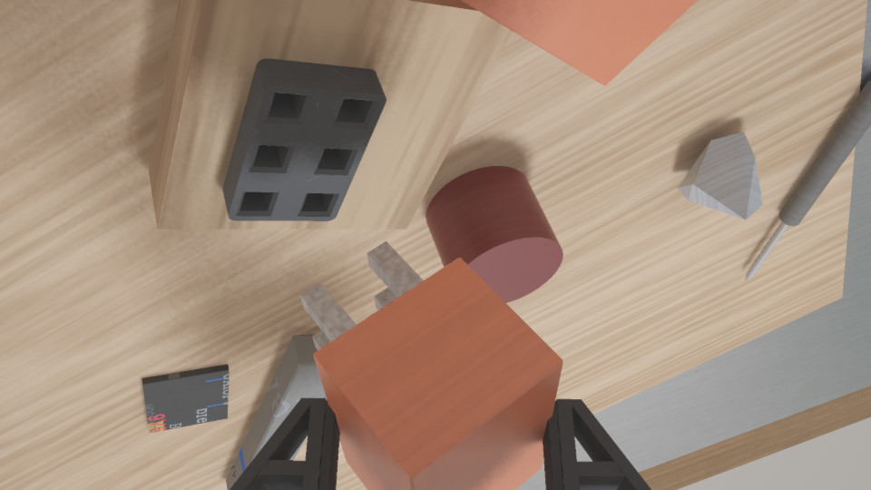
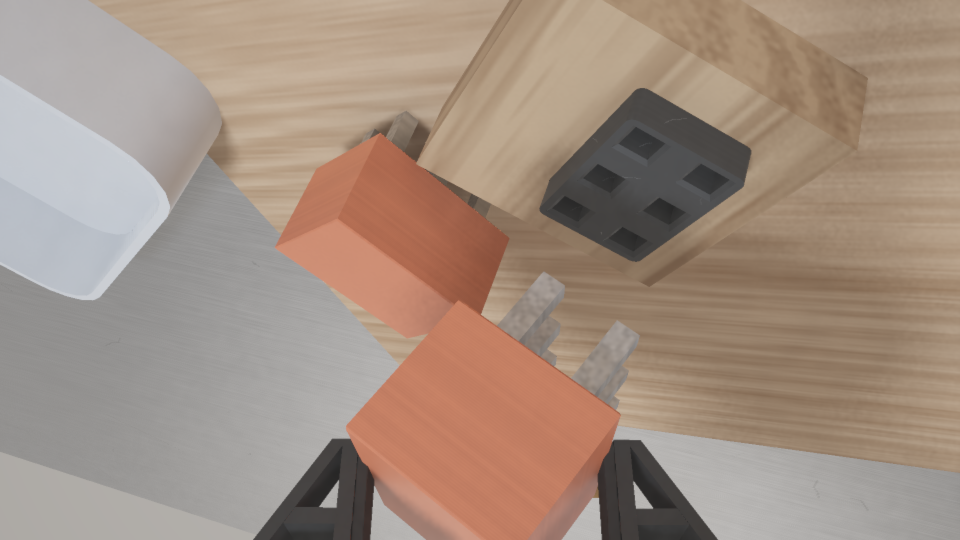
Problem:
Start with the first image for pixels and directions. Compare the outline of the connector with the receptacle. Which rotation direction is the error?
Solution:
Counterclockwise
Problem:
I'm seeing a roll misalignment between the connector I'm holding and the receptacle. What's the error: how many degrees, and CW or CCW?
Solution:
23.3° CCW
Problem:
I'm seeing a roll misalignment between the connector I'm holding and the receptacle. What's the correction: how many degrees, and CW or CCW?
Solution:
23.3° CW
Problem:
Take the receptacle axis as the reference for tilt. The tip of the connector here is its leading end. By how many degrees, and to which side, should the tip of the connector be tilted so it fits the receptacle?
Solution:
20.4° to the right
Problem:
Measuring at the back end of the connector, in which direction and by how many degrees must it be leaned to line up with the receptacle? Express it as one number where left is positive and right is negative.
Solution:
+20.4°
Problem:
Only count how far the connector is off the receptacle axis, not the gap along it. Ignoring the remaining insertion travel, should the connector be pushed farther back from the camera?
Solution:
No.
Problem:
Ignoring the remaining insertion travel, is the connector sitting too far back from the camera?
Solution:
Yes.
